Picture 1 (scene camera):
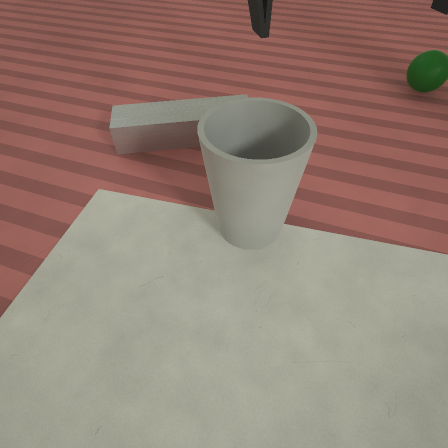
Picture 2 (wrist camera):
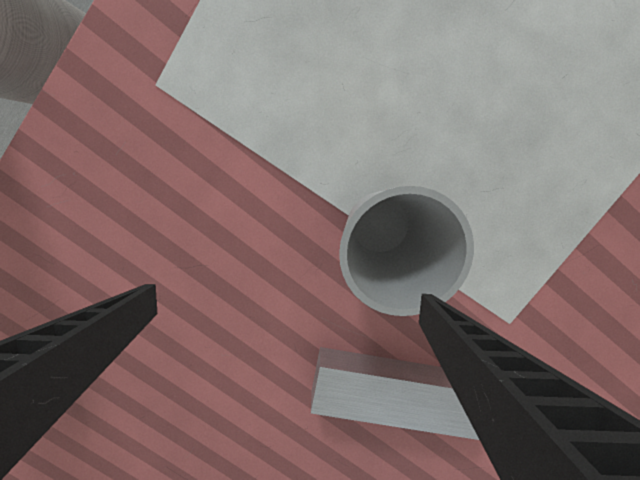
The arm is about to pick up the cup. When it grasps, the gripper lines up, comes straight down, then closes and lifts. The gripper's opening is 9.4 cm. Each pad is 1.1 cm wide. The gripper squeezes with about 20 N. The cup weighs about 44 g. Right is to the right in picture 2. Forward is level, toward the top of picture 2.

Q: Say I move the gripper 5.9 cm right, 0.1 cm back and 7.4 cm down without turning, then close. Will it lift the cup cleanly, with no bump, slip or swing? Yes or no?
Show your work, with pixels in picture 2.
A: Open fingertips: (321, 250) and (488, 256)
Their height above the table: 4.6 cm
Way in: clear.
The fingers overlap it by 3.2 cm from their tips.
Width at the pads: 6.1 cm
Once gripped, the pads press on it head-on.
Weight: about 44 g
Center of mass: (390, 235), 0.9 cm horizontally from the middle of where it's gripped
The pads can hold that.
Answer: Yes

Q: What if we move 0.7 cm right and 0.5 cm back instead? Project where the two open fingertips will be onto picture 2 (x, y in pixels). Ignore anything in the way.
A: (177, 311) and (438, 320)

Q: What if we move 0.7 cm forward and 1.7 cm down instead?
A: (175, 266) and (410, 275)

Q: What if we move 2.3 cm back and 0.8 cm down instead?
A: (172, 346) and (410, 354)

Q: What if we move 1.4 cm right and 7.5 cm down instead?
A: (241, 247) and (407, 253)
